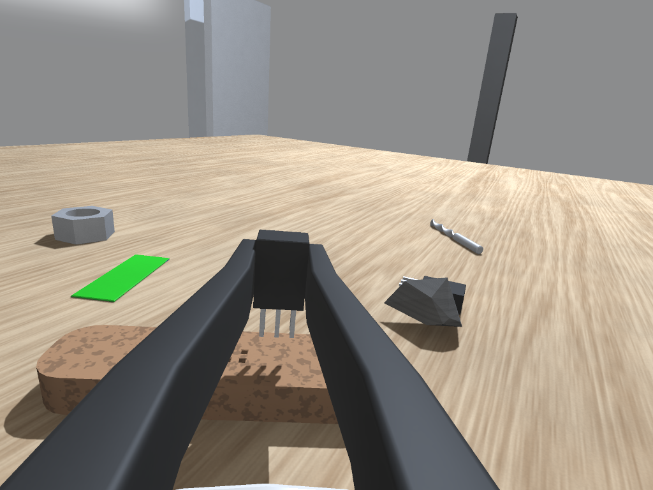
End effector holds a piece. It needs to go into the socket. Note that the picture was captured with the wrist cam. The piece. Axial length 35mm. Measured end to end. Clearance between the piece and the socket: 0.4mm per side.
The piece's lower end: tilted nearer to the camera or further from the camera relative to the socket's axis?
nearer
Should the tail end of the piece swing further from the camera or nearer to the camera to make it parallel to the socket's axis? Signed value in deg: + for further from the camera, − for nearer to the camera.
-2
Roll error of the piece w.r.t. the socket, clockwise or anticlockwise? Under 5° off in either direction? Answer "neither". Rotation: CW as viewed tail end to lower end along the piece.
neither
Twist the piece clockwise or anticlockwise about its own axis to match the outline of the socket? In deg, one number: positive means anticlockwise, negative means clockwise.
-2
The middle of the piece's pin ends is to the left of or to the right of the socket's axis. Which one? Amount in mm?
16 mm right
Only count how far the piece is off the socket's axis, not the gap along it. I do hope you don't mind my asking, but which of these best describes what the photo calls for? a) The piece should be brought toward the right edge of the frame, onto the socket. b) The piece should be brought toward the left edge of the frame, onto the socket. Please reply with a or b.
b
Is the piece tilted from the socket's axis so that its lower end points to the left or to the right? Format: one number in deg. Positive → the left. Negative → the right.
2
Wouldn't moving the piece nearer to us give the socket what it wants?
No
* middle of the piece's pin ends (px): [276, 332]
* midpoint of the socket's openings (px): [228, 355]
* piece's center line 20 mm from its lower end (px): [280, 278]
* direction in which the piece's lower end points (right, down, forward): [-0.10, 0.95, 0.30]
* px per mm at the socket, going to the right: 2.9
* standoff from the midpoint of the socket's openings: 11 mm
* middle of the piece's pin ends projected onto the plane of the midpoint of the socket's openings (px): [275, 358]
